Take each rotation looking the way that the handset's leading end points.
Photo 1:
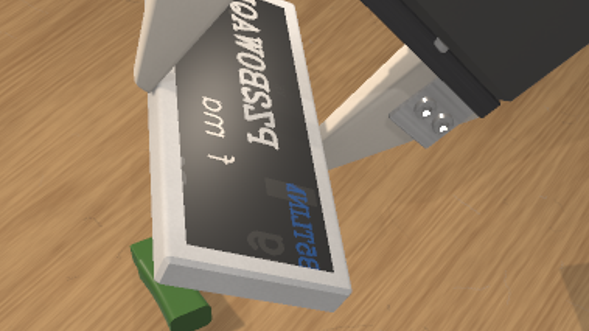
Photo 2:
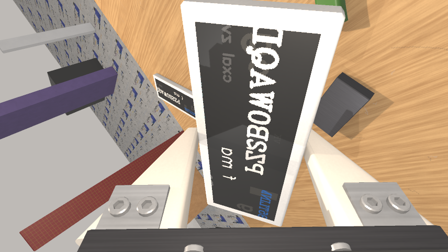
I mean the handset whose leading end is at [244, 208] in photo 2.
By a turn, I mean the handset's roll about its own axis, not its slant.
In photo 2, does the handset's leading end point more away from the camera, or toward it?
Away

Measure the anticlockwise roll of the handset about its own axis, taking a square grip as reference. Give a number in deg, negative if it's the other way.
-19
